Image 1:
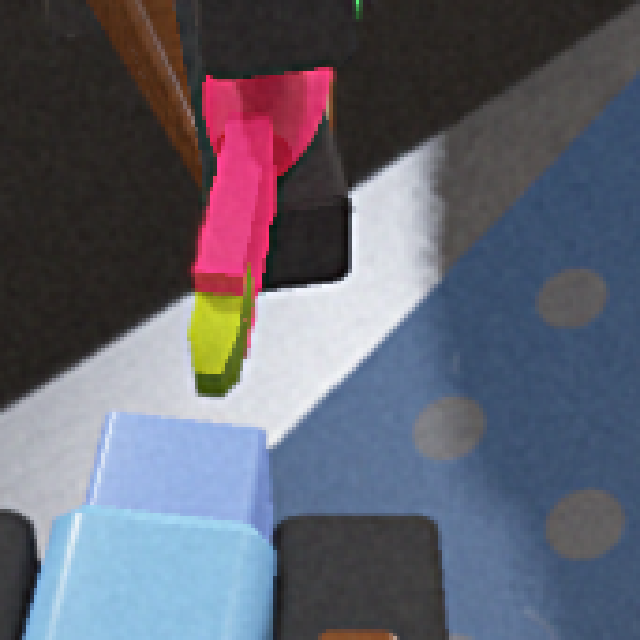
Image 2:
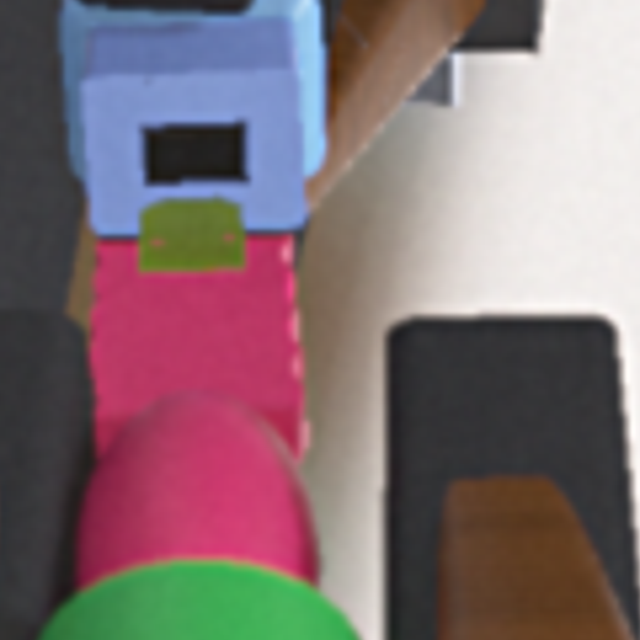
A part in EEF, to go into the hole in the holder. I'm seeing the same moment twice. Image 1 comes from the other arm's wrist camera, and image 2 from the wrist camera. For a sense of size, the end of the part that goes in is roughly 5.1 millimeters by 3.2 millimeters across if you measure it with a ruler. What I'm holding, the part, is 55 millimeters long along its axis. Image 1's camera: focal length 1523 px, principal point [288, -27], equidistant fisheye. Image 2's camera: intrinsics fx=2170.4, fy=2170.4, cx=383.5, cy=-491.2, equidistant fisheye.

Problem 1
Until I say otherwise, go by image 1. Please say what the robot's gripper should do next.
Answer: It's lined up and straight, so slide it straight in.
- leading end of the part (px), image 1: [208, 385]
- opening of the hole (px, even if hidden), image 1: [192, 468]
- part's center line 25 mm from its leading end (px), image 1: [261, 111]
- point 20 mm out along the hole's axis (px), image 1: [239, 225]
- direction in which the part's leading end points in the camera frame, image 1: [-0.13, 0.65, -0.75]
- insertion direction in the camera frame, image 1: [-0.13, 0.65, -0.75]
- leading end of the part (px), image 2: [192, 211]
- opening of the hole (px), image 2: [194, 154]
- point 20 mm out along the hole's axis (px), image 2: [198, 354]
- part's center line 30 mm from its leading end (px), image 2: [199, 576]
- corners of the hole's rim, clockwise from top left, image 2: [139, 124], [246, 120], [249, 182], [143, 186]
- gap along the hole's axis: 6.4 mm
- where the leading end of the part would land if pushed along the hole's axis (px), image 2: [192, 154]
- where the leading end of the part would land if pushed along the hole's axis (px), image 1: [192, 469]
